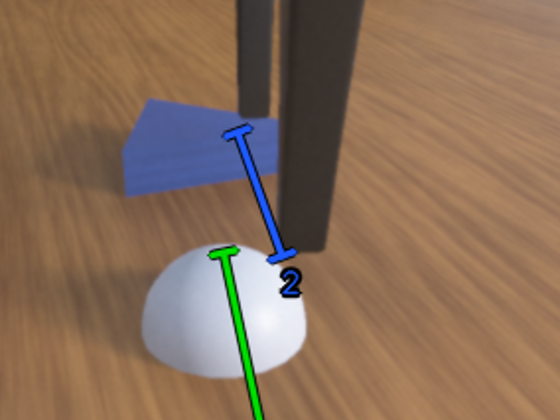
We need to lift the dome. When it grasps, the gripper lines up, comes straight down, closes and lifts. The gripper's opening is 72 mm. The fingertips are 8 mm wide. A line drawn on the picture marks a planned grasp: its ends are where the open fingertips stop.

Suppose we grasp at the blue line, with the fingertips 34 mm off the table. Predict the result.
The fingers miss it, and close on air.
